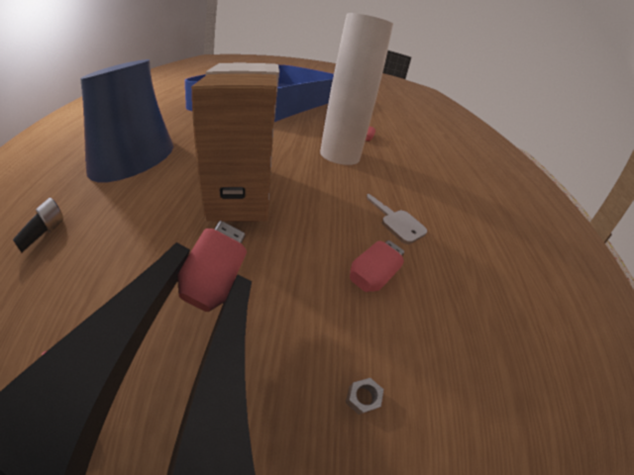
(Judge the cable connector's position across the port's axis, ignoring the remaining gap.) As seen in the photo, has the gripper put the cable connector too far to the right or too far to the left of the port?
It has put it too far to the right.

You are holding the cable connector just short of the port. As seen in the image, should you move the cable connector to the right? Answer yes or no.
No

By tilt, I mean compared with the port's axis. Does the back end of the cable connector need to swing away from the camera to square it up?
No

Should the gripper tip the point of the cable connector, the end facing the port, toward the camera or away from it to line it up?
Away from it

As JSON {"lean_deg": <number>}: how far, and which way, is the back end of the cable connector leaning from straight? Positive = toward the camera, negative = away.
{"lean_deg": -10}

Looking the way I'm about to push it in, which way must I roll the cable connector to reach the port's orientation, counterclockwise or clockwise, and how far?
Counterclockwise, 21°.

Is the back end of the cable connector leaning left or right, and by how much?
Left, 18°

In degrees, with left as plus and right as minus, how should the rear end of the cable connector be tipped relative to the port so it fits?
-18°

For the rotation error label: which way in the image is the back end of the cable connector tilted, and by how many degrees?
Left, 18°
